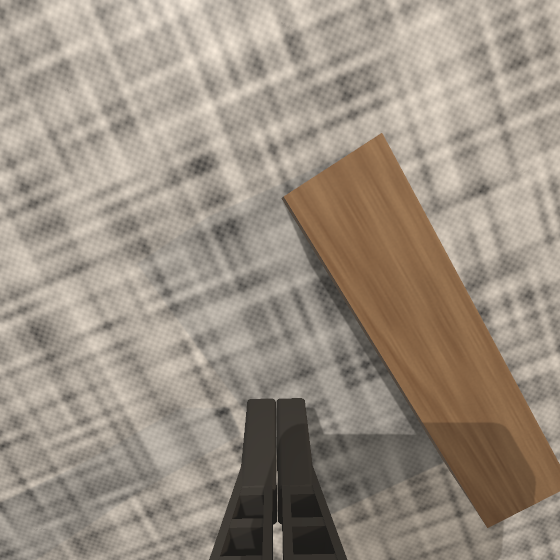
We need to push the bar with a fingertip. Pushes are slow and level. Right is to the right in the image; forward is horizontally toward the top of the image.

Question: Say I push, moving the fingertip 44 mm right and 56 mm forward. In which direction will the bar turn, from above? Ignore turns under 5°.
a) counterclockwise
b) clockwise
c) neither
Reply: b

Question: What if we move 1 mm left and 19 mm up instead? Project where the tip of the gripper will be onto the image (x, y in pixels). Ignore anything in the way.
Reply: (274, 451)

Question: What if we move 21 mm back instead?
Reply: (276, 467)

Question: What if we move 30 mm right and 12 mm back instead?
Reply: (360, 445)
